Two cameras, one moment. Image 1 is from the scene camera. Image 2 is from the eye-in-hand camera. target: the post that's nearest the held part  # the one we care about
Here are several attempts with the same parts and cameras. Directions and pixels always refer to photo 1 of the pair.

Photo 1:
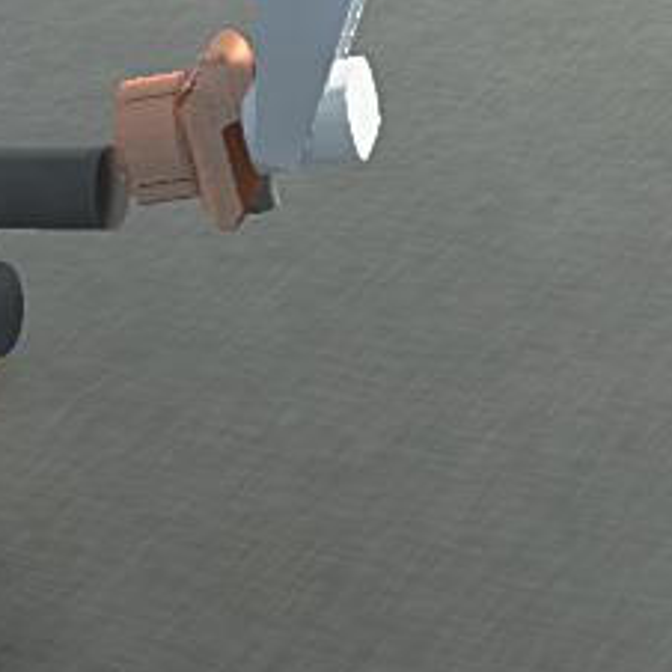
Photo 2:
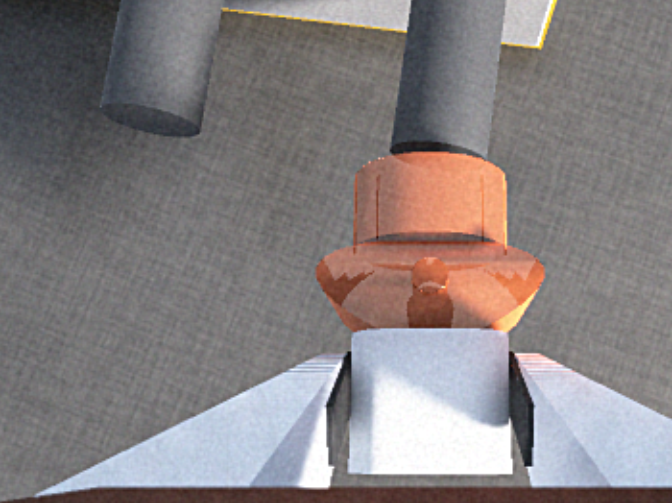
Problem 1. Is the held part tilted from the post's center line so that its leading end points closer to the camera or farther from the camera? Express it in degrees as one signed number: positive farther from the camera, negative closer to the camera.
-4

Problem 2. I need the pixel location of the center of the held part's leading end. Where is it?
(135, 143)

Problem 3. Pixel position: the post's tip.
(112, 187)

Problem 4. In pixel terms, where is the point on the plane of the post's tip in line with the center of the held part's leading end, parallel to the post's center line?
(103, 143)

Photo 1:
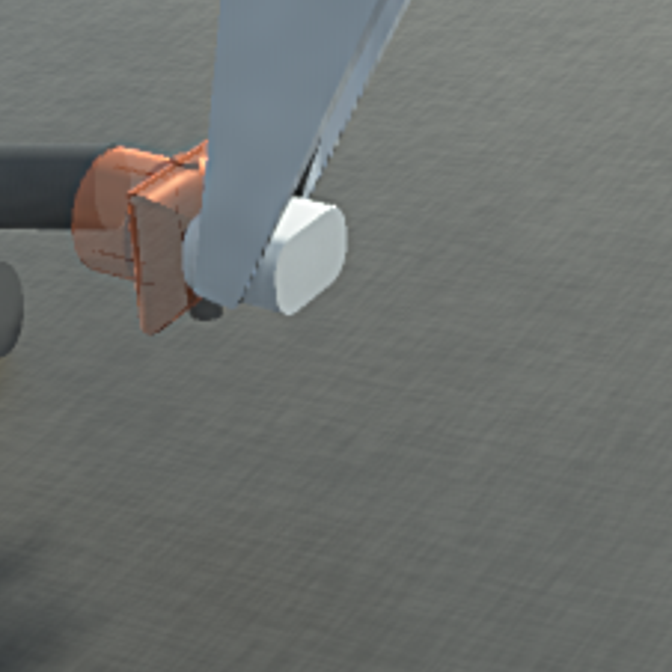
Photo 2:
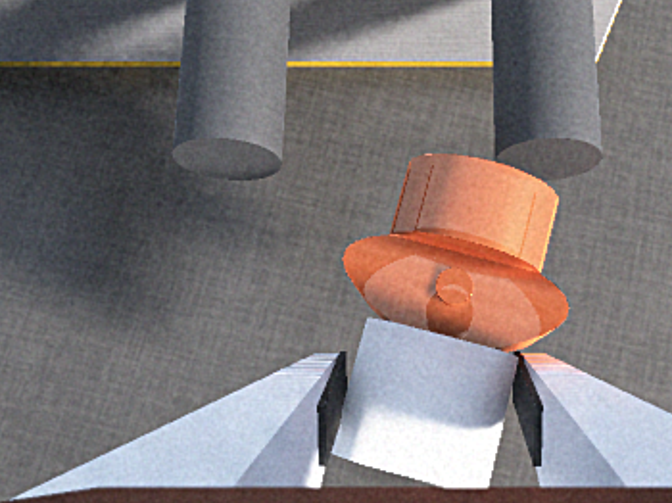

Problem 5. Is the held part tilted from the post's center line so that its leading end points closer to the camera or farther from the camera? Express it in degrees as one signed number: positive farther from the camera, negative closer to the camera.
11

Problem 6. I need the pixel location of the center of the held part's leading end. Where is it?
(110, 209)

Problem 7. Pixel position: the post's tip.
(112, 187)

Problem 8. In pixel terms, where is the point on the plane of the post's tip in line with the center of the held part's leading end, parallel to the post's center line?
(91, 209)
